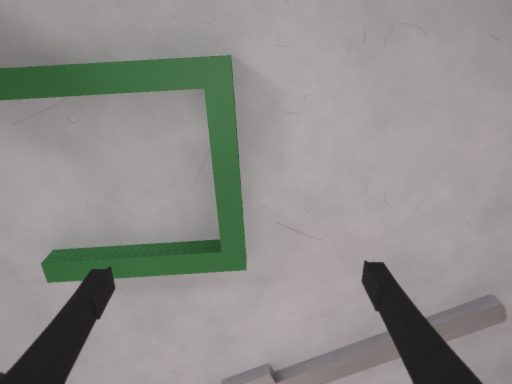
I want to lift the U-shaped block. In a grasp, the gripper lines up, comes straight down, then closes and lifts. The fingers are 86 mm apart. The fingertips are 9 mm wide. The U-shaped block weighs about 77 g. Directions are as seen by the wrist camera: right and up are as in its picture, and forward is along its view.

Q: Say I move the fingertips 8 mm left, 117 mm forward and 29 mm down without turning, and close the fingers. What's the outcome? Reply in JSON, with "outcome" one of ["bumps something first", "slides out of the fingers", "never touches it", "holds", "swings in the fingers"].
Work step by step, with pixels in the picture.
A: Open fingertips: (170, 279) and (298, 276)
Their height above the table: 11 mm
Way in: clear.
Between the pads: nothing. They close 3 mm to the side of it.
Answer: {"outcome": "never touches it"}

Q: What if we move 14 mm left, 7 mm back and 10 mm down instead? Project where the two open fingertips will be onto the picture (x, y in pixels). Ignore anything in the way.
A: (62, 313) and (327, 306)

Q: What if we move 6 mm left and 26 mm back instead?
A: (51, 300) and (367, 291)

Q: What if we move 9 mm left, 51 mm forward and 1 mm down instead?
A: (136, 254) and (312, 250)

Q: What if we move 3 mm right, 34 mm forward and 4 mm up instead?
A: (151, 250) and (346, 245)
